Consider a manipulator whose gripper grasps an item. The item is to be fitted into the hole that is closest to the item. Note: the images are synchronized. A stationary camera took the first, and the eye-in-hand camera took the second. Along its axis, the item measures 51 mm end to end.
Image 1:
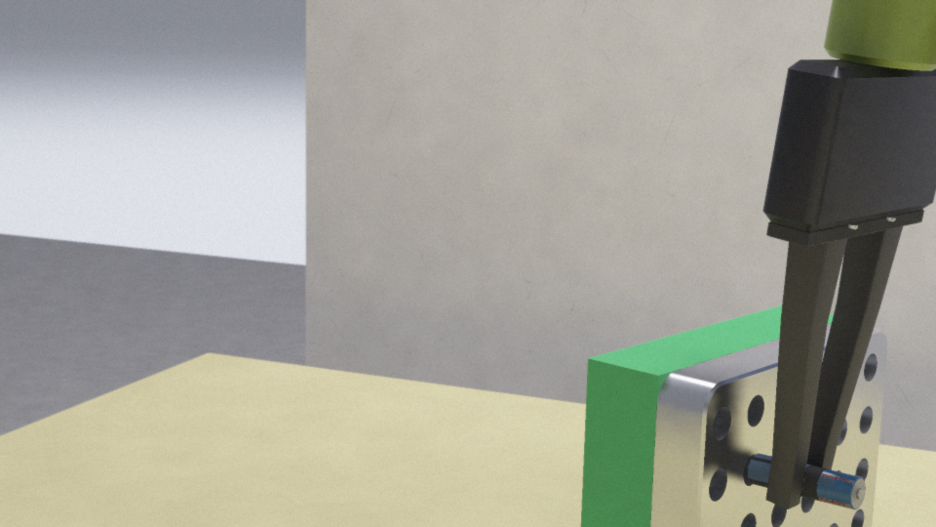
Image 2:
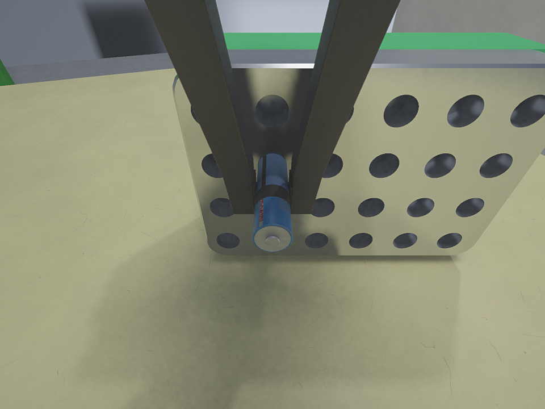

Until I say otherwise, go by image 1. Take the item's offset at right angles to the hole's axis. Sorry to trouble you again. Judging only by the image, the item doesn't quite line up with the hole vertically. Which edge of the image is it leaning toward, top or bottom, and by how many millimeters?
Top, 1.2 mm
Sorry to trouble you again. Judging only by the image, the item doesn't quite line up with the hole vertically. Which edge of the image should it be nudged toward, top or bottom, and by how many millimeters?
Bottom, 1.2 mm
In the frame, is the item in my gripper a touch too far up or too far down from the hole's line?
up
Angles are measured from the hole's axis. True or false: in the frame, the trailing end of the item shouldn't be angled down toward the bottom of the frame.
False
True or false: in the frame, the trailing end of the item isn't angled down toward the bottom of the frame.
True
